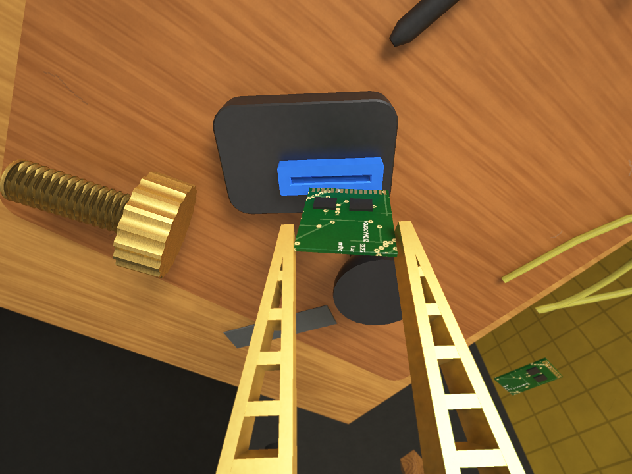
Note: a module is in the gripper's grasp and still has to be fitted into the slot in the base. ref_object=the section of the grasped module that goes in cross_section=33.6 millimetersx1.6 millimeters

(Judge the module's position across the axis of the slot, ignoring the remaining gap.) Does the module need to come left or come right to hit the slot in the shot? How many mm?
Left, 7.3 mm
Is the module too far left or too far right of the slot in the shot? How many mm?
Right, 7.3 mm
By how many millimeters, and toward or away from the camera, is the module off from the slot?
3.0 mm away from the camera.
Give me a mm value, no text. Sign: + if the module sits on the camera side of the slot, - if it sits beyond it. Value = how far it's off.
-3.0
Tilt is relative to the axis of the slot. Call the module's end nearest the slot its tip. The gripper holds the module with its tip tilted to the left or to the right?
The tip is tilted to the right.
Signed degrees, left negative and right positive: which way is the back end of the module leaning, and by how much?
-6°
